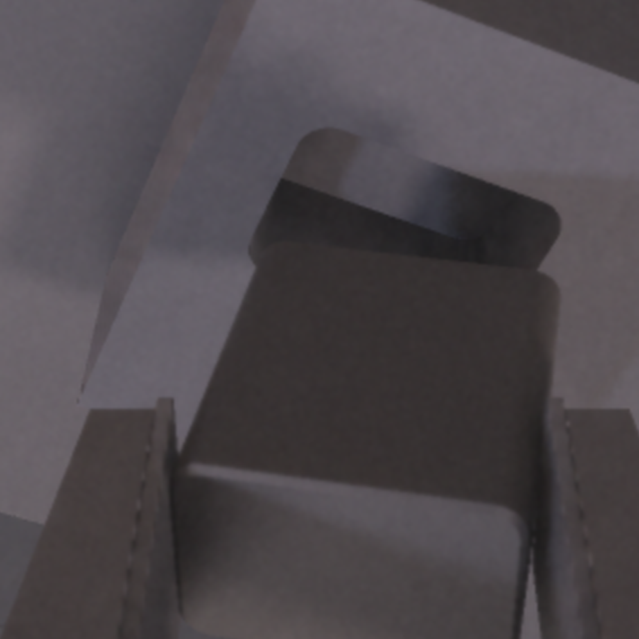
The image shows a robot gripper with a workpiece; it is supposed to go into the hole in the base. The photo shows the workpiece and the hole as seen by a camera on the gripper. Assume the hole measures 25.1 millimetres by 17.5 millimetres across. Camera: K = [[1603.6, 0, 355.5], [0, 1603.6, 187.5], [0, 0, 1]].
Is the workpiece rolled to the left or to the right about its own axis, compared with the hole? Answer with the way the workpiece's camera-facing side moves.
left
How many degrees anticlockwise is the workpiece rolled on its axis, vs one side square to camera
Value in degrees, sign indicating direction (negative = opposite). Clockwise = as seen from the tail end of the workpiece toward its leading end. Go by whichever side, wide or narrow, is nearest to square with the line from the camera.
+10
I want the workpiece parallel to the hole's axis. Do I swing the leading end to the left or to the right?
left
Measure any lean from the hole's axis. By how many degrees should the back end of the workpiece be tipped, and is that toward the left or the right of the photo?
9°, toward the right.
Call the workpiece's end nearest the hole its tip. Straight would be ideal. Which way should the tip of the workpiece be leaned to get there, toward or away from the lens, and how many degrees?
Toward the lens, 4°
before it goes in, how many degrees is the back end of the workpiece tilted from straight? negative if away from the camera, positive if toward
+4°
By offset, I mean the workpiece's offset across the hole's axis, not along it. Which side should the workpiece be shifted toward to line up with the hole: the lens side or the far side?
the far side
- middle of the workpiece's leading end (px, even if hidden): (407, 334)
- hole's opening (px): (403, 238)
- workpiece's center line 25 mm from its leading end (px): (347, 562)
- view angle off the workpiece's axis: 39°
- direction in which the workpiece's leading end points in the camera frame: [0.19, -0.54, 0.82]
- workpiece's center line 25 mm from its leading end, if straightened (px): (409, 583)
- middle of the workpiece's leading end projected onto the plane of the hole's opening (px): (406, 205)
